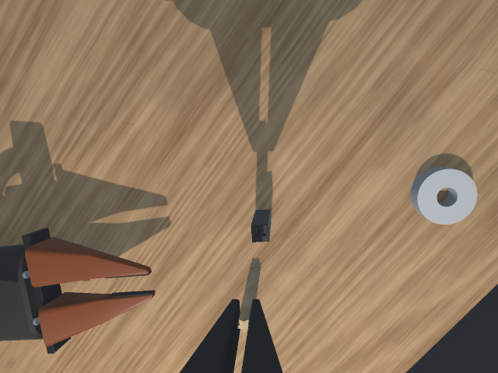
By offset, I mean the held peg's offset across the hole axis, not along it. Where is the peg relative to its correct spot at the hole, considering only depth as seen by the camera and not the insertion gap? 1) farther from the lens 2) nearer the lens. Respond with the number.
1
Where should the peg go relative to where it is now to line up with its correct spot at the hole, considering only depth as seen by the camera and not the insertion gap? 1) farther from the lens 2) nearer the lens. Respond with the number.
2
